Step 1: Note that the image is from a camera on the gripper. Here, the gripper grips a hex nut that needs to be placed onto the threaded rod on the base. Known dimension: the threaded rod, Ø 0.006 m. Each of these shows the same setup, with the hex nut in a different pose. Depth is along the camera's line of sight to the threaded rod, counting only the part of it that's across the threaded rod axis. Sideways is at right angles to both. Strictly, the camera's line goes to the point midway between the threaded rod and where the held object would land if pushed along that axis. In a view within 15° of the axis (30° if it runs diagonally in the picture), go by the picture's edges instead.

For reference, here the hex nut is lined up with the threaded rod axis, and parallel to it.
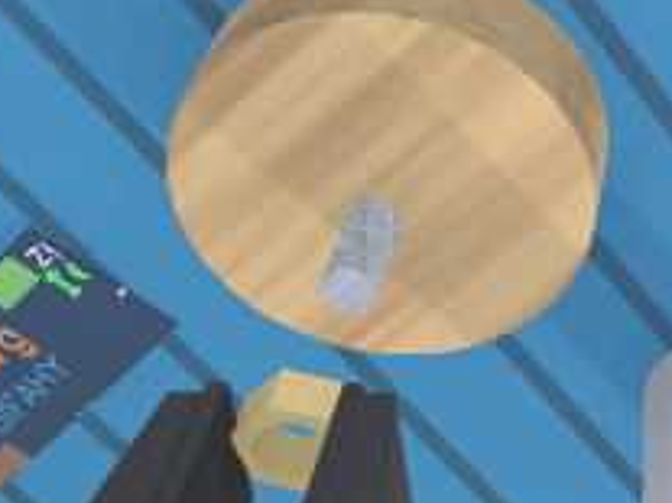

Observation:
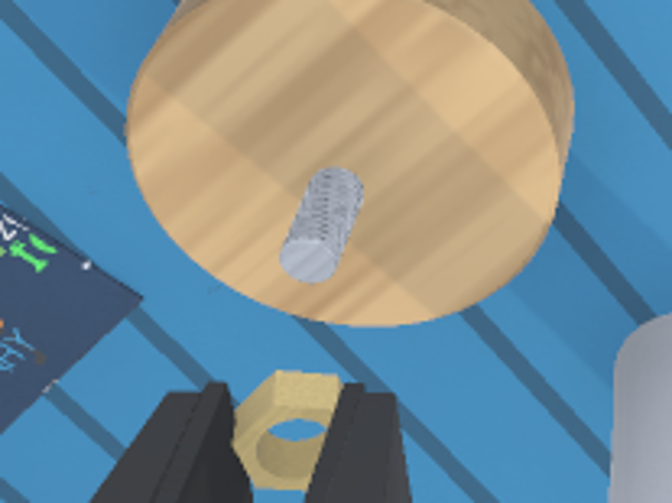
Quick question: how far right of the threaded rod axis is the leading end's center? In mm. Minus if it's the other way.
4.2
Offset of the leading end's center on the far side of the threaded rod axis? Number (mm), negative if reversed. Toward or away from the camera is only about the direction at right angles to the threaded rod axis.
2.2
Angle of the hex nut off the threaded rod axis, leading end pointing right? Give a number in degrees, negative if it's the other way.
-11
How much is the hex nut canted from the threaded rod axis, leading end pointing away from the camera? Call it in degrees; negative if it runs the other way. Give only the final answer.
8
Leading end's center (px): [298, 411]
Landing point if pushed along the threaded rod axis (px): [342, 291]

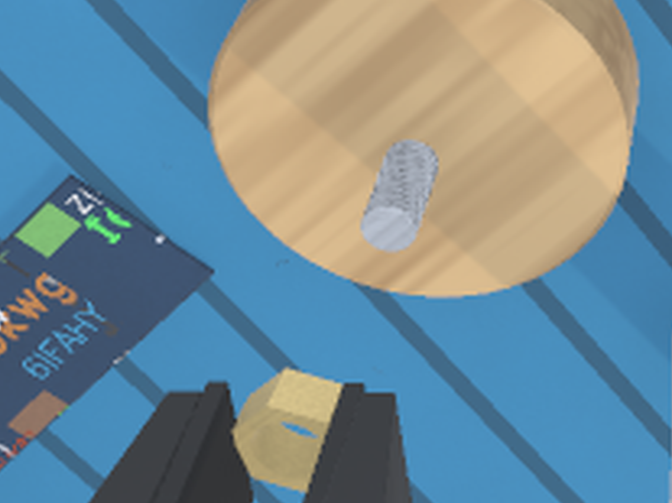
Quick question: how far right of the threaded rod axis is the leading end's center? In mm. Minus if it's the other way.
-1.5
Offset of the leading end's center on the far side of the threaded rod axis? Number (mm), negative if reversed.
3.9
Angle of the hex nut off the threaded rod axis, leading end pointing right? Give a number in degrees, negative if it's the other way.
4
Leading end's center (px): [308, 410]
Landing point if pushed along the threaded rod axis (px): [364, 253]

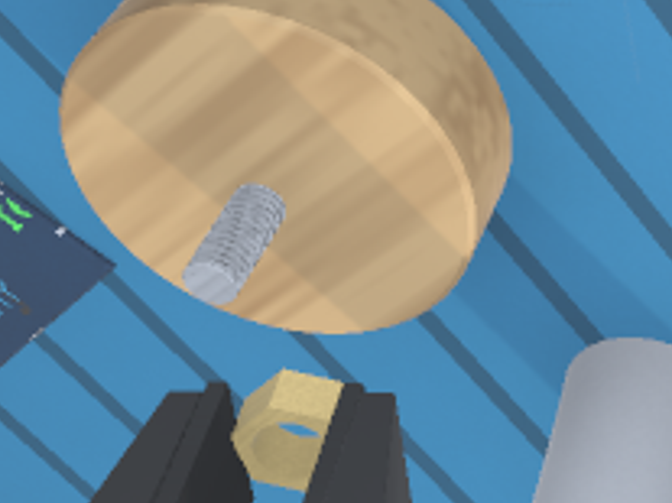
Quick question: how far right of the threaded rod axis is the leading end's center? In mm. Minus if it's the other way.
13.9
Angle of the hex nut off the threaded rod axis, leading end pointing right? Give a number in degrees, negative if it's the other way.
-5
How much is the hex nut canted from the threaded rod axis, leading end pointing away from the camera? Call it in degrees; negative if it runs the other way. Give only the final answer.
9
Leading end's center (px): [305, 409]
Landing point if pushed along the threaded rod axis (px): [359, 307]

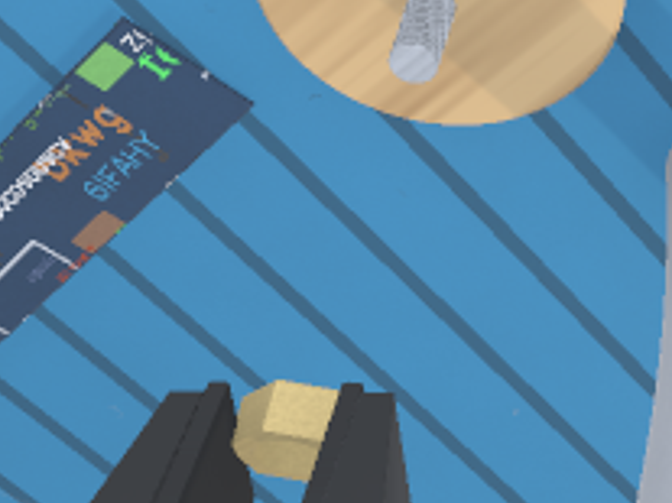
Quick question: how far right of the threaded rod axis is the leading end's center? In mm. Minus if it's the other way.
0.0
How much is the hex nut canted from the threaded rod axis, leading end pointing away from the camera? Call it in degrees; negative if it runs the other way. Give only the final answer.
-14
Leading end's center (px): [304, 405]
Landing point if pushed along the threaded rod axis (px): [412, 65]

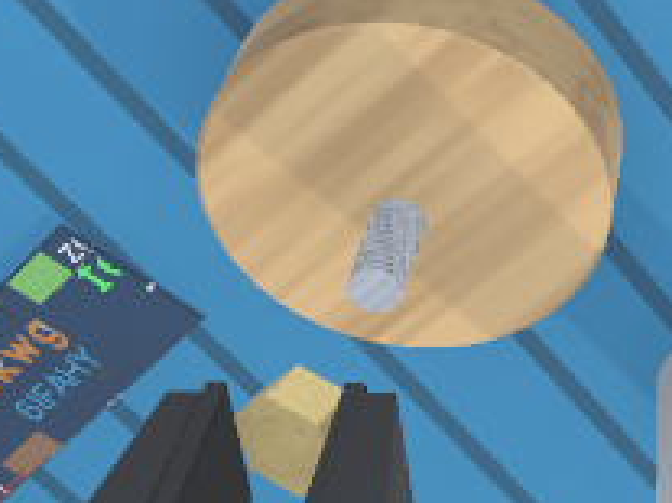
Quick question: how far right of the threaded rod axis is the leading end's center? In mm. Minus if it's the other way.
-1.5
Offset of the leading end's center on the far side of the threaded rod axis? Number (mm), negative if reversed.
-4.0
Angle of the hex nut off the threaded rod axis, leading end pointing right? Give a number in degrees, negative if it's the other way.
21
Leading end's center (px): [316, 413]
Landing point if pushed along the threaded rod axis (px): [368, 261]

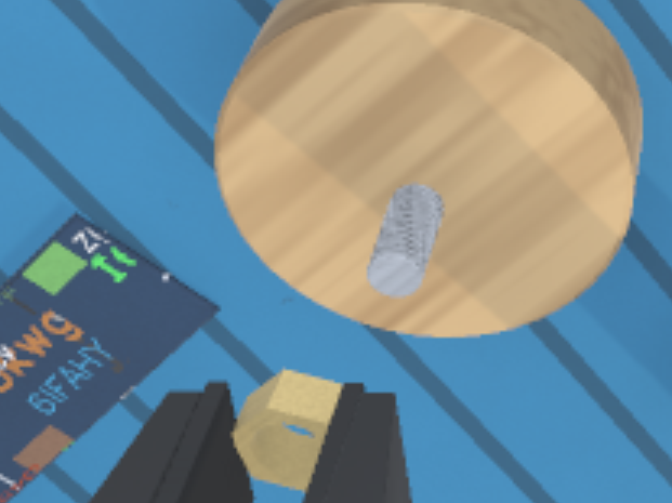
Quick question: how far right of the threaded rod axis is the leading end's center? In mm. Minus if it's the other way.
-3.7
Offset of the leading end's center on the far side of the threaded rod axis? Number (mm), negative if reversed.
-0.3
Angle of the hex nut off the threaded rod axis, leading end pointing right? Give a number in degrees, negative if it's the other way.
3
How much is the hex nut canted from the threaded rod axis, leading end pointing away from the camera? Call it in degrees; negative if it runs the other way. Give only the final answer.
-2
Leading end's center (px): [307, 409]
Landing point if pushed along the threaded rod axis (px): [359, 264]

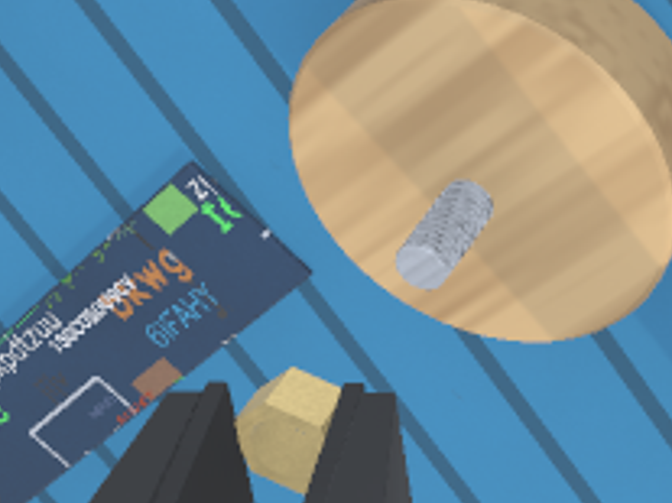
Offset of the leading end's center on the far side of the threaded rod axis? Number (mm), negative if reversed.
-0.3
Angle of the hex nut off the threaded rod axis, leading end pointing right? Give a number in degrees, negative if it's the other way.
0
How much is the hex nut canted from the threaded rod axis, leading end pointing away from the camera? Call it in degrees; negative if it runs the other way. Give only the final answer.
0
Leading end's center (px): [313, 411]
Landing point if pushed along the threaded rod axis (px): [419, 266]
